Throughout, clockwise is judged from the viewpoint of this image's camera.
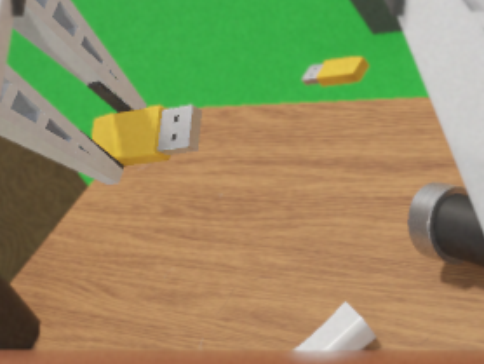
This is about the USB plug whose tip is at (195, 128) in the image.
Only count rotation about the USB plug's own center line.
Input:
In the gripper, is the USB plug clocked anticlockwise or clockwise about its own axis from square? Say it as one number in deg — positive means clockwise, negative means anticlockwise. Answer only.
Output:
-15.5
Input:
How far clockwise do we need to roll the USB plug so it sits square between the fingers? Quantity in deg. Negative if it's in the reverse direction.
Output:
15.5
